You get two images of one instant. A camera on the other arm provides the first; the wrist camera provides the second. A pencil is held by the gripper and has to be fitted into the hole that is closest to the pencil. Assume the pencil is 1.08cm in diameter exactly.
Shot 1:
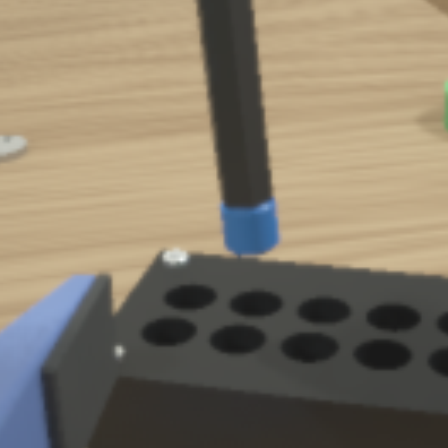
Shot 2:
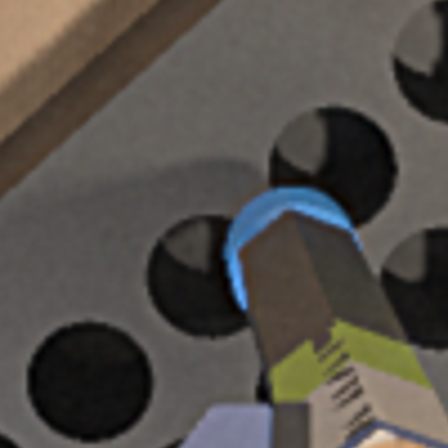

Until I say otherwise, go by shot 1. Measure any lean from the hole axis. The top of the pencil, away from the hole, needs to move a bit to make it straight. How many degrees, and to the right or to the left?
4.6° to the right
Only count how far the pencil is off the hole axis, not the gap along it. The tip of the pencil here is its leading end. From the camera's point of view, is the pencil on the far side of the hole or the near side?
The near side
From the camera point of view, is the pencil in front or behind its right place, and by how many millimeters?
In front, 2.6 mm
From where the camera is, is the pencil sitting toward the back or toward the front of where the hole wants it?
front
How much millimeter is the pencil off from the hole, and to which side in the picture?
3.7 mm to the right
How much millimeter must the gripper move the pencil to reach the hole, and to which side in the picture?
3.7 mm to the left
